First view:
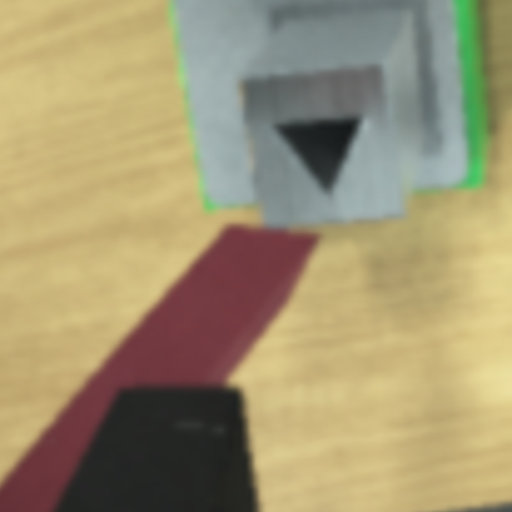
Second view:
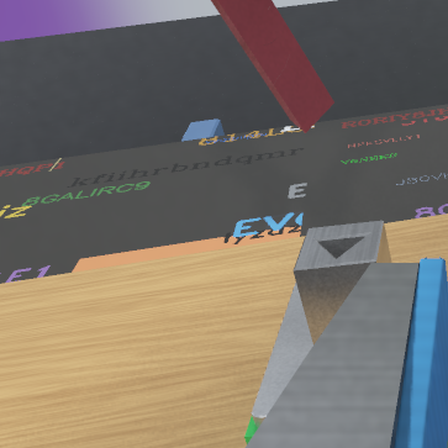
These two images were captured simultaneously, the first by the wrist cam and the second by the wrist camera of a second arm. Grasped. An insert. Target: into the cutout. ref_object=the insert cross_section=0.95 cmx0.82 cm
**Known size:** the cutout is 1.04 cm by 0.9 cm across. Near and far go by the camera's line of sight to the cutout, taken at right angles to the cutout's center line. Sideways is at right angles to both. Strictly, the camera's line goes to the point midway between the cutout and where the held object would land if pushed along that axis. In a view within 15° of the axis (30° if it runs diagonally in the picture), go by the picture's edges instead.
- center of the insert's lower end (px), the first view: (279, 254)
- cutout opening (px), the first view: (321, 147)
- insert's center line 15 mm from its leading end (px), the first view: (198, 350)
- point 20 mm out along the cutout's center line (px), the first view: (287, 212)
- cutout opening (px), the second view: (340, 243)
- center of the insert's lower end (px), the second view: (310, 118)
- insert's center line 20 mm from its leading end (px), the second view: (247, 20)
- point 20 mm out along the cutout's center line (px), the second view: (318, 150)
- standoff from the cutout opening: 2.7 cm
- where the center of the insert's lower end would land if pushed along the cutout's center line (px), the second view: (340, 246)
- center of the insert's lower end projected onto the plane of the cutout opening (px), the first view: (324, 160)

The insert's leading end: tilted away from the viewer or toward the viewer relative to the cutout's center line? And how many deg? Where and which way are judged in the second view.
away, 4°

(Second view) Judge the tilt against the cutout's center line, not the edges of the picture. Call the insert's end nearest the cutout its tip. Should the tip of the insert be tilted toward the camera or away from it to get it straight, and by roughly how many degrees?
Toward the camera, 4°

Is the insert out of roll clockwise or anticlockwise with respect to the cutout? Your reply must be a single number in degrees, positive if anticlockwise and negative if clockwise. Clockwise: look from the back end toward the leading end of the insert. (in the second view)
-4

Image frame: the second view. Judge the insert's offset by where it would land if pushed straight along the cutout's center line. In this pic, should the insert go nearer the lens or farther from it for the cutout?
Farther

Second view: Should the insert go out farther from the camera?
Yes

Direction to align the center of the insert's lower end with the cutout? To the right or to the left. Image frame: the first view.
left
